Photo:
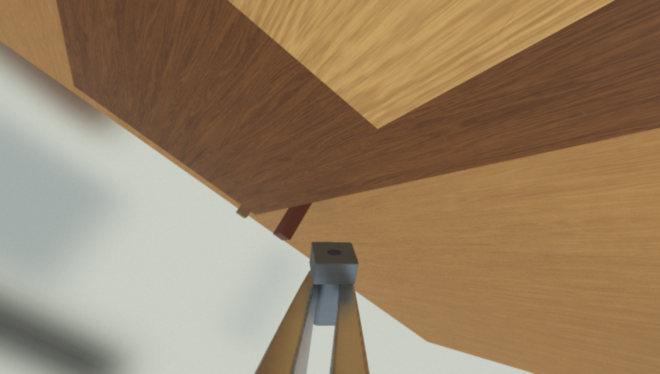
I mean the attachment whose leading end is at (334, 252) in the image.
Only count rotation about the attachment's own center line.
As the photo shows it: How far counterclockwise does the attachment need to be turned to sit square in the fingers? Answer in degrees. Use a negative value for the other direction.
-12

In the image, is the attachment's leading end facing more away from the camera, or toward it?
toward

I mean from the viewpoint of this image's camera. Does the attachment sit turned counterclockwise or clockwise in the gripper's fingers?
counterclockwise

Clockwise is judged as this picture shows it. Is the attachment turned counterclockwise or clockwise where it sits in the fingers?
counterclockwise

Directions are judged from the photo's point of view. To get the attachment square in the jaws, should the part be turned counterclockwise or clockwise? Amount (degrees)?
clockwise, 12 degrees
